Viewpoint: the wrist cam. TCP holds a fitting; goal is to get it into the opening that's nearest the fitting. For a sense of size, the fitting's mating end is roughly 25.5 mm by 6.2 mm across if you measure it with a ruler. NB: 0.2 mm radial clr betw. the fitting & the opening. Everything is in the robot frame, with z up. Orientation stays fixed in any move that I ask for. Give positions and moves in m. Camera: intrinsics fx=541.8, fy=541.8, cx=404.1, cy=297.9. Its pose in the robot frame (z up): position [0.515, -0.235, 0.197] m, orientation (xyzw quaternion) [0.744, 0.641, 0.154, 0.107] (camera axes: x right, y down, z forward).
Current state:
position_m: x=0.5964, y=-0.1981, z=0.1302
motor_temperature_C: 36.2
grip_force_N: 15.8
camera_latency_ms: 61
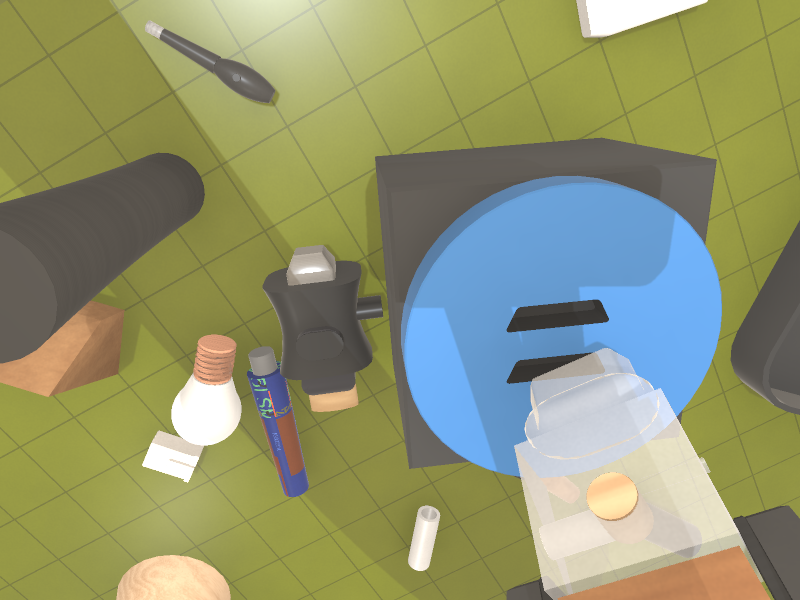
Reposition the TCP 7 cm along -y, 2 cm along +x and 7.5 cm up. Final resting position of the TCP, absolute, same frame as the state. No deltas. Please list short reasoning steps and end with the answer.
Now at x=0.5964, y=-0.1981, z=0.1302
Move by x=0.0200, y=-0.0700, z=0.0750
x: 0.5964 + 0.0200 = 0.6164
y: -0.1981 - 0.0700 = -0.2681
z: 0.1302 + 0.0750 = 0.2052
Answer: x=0.6164, y=-0.2681, z=0.2052
